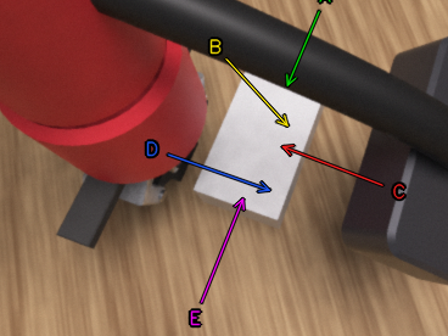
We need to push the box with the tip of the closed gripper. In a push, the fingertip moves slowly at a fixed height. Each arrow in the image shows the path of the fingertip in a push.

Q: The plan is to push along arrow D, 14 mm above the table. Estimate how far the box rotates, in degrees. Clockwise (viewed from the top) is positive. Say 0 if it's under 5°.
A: -41

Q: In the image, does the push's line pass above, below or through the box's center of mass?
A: Below it

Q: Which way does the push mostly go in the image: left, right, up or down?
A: right
